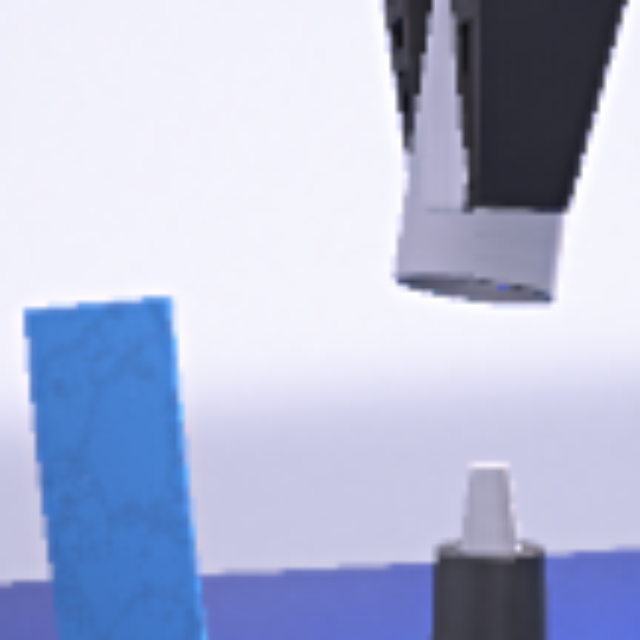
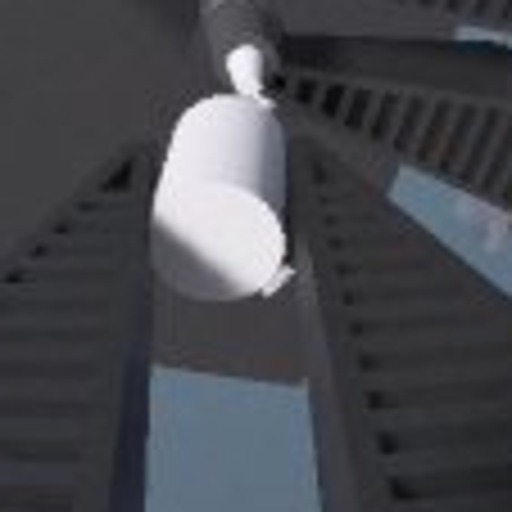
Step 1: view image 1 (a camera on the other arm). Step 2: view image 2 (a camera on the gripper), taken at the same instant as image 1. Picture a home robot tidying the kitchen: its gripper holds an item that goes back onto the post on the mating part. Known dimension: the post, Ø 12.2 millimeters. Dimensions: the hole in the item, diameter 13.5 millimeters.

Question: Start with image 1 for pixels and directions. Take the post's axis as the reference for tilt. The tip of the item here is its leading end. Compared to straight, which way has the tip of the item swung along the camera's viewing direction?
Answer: Toward the camera
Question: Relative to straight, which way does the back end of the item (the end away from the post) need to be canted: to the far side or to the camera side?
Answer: Camera side
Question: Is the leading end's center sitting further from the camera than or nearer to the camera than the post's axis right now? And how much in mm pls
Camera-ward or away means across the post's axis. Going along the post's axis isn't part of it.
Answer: 3.3 mm further
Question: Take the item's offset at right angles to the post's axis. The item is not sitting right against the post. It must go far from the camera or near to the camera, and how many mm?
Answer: Near to the camera, by 3.3 mm.
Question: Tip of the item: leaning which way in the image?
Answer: Left
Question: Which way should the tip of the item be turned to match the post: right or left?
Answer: Right
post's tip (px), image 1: (489, 464)
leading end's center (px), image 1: (473, 291)
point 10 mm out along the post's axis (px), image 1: (489, 362)
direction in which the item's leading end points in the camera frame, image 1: [-0.13, 0.99, -0.06]
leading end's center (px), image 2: (229, 146)
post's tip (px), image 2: (248, 87)
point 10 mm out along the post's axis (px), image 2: (251, 118)
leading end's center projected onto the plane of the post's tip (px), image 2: (225, 91)
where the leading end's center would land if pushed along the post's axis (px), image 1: (474, 459)
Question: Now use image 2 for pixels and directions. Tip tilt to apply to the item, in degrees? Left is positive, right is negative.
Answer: +5°
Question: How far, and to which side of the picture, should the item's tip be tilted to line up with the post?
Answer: 5° to the left
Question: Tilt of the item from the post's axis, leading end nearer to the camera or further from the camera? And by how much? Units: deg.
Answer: 10 deg further
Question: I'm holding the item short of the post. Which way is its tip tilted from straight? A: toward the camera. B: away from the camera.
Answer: B
